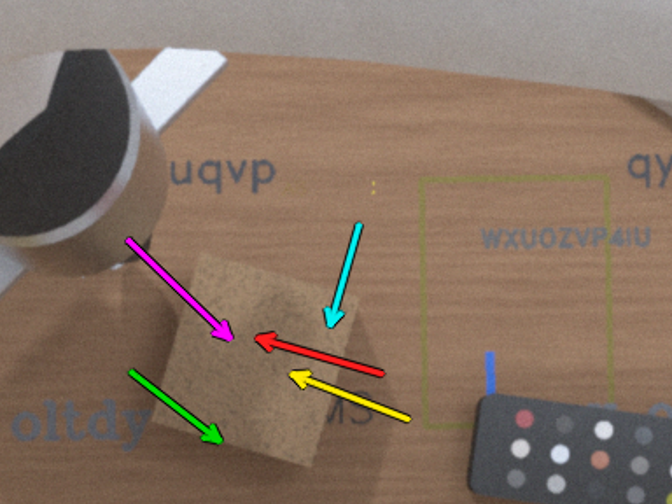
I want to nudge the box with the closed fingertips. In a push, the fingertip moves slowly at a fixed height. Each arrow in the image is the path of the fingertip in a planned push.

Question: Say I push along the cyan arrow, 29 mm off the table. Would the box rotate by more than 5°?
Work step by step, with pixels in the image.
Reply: The push goes from (359, 225) to (330, 324).
In the image, it goes mostly down.
The center of mass is at (258, 363).
The push's line passes right of the center of mass.
Pushing down, right of the center of mass, turns it clockwise.
Answer: Yes.
